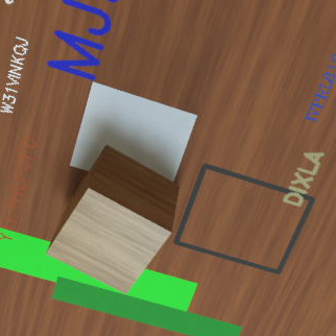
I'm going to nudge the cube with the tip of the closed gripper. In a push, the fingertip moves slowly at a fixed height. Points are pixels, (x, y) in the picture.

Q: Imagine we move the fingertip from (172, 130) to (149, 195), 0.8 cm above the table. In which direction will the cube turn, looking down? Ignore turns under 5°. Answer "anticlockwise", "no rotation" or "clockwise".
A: clockwise
